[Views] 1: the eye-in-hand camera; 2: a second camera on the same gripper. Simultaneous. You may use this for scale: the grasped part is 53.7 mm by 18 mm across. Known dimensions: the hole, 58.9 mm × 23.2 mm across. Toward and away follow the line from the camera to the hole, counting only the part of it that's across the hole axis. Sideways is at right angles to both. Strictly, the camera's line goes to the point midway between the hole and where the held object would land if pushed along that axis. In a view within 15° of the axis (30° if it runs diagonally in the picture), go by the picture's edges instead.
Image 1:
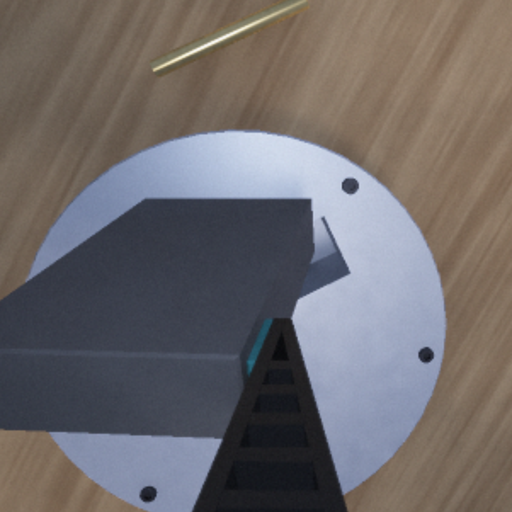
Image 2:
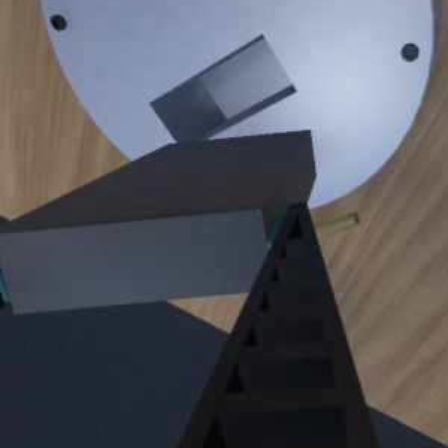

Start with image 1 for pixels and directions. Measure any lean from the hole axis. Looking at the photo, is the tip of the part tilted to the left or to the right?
To the right.
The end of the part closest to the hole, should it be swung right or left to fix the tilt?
It should be swung left.
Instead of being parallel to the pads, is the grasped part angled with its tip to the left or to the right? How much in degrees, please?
Right, 3°
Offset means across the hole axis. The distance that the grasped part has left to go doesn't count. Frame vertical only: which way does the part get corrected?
Toward the bottom
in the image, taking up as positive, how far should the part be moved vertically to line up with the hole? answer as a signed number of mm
-22.0 mm
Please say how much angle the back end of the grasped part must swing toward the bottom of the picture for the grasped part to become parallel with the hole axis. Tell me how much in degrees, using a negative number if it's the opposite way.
-11
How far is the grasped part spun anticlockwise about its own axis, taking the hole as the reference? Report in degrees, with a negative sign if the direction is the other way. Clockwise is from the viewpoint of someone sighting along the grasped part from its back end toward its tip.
-23
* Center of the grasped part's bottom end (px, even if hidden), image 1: (231, 224)
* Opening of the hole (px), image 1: (262, 281)
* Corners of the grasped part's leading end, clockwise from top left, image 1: (148, 199), (310, 199), (312, 248), (157, 247)
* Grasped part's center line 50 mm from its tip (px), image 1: (171, 298)
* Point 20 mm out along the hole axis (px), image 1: (262, 298)
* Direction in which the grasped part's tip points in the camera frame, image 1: [0.08, -0.39, 0.92]
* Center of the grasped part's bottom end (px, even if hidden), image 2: (243, 159)
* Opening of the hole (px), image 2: (219, 97)
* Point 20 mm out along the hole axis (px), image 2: (190, 116)
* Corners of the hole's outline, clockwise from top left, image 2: (148, 103), (262, 33), (297, 91), (183, 152)
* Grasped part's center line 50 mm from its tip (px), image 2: (196, 203)
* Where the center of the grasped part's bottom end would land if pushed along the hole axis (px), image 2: (252, 150)
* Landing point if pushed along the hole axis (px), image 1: (232, 220)
